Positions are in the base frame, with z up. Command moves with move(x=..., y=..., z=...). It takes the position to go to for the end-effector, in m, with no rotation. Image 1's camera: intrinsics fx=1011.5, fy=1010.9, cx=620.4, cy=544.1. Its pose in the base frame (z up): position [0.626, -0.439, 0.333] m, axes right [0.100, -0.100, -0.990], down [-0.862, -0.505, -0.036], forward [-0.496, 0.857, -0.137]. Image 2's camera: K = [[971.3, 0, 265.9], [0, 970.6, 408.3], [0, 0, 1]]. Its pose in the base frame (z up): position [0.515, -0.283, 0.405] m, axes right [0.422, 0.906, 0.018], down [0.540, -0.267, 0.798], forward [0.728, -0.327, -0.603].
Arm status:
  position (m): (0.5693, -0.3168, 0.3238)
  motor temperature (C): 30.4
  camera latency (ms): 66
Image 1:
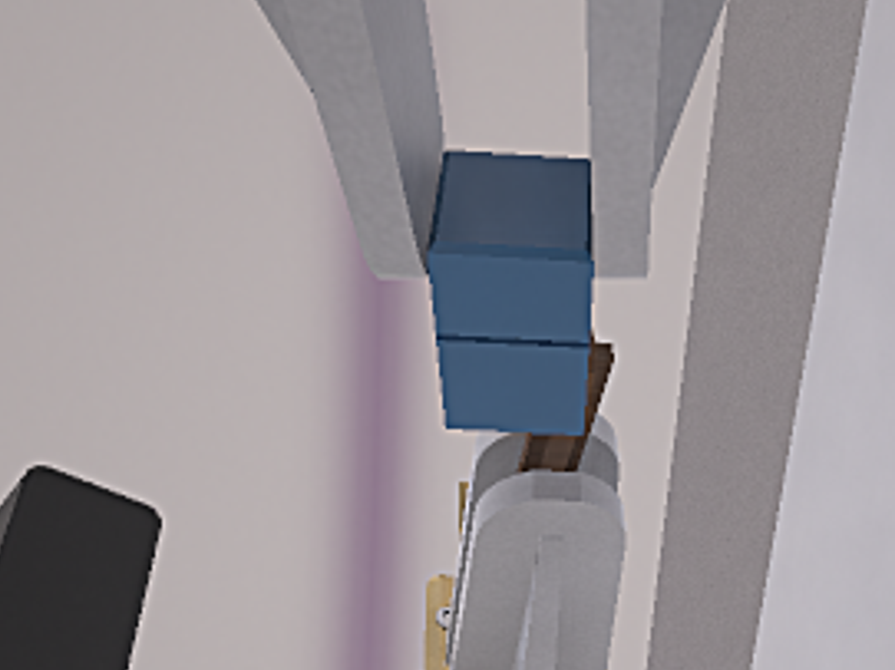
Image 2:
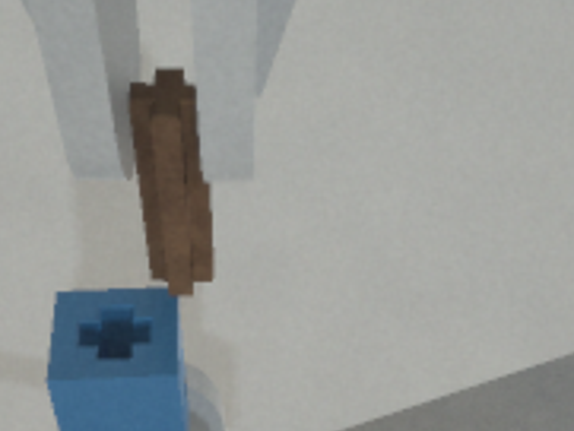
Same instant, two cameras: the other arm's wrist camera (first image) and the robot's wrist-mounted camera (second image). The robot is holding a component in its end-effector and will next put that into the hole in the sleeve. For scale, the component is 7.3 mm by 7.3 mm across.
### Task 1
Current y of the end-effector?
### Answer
-0.3168 m
